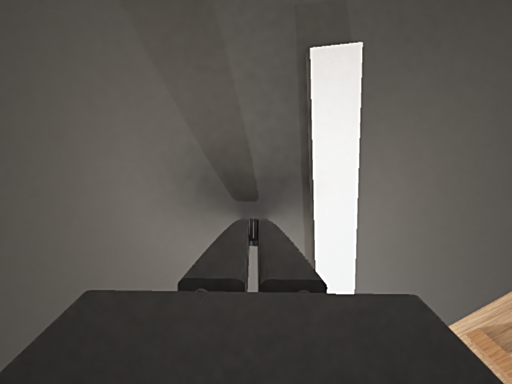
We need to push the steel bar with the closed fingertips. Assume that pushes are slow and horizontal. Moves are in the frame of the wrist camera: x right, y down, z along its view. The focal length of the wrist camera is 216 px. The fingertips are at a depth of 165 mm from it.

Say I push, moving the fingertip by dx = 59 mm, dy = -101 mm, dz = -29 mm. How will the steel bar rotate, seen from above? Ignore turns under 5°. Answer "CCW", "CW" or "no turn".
CW

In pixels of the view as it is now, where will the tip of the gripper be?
(348, 67)

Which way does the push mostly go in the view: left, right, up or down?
up

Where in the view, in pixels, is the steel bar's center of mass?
(332, 215)

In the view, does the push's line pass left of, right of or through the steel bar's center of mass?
Left of it
